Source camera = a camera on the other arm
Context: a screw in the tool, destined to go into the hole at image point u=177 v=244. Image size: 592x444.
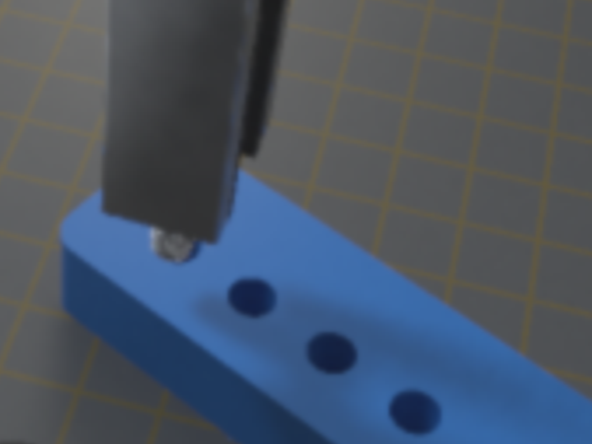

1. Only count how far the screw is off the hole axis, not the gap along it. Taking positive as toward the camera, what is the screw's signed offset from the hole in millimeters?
+6.9 mm
